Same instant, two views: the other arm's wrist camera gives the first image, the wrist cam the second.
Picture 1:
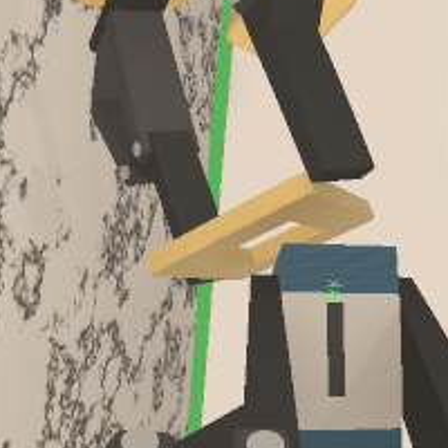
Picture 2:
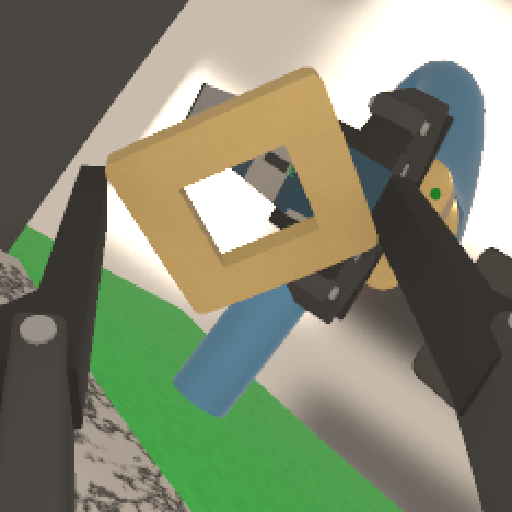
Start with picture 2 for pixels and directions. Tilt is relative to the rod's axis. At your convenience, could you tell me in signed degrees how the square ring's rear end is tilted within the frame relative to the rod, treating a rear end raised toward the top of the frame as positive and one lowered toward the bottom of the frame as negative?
-17°
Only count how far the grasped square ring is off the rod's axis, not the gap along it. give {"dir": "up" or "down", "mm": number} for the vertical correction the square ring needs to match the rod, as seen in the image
{"dir": "down", "mm": 3.4}
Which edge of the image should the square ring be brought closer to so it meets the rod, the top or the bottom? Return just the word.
bottom
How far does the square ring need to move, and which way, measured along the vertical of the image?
3.4 mm toward the bottom
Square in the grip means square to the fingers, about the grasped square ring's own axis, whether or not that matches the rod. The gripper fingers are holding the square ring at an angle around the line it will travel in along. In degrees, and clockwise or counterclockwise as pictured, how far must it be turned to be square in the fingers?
30 degrees, clockwise
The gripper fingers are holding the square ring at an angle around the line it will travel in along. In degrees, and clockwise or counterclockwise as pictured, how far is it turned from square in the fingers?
30 degrees, counterclockwise
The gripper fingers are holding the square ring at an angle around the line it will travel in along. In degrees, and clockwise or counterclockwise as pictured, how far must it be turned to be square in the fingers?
30 degrees, clockwise
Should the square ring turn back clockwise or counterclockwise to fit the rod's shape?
counterclockwise
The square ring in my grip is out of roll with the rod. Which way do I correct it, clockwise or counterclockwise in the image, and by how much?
Counterclockwise, by 34°.
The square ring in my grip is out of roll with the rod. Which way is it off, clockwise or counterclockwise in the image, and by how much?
Clockwise, by 34°.
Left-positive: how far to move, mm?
-26.8 mm
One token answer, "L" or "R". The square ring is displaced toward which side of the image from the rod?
L
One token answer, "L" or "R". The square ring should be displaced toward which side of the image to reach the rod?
R
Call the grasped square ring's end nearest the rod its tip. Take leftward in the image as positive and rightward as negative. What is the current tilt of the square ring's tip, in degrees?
-9°
